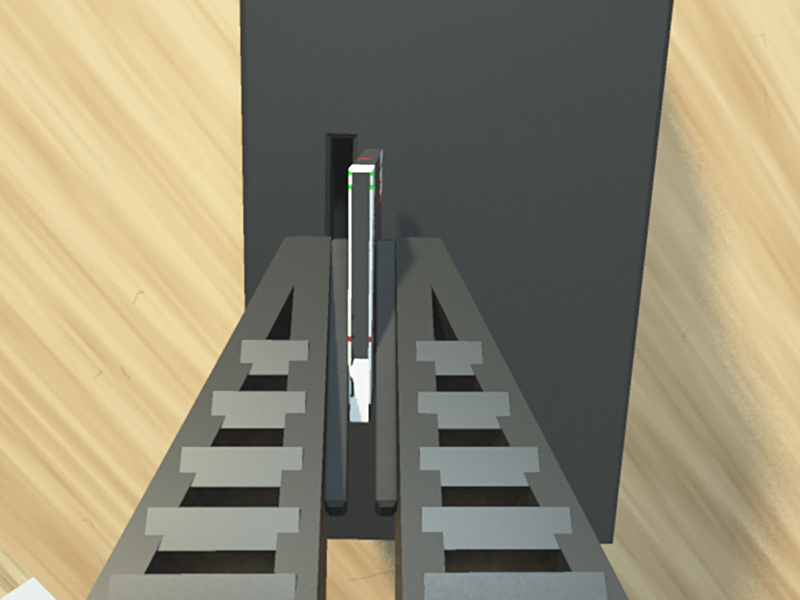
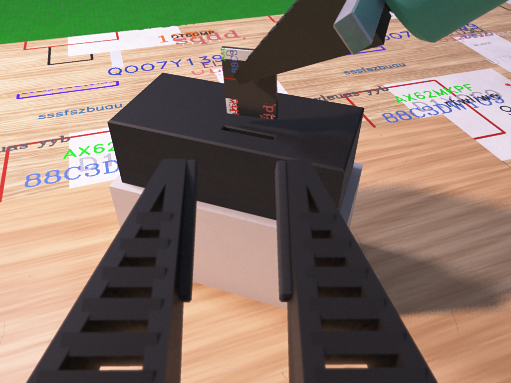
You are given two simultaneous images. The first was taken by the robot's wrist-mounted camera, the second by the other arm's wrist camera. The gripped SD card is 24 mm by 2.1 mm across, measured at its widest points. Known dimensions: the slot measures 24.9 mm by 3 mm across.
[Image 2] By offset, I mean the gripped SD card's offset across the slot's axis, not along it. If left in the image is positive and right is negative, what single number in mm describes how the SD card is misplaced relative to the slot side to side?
-1.6 mm

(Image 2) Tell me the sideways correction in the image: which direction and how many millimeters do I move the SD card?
Left, 1.6 mm

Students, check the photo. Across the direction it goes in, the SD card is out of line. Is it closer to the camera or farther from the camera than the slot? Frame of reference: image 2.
Farther

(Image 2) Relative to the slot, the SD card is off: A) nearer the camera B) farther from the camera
B

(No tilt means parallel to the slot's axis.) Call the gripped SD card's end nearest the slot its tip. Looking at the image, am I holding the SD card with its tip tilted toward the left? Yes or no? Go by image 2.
No

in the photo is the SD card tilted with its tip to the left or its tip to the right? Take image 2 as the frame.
right
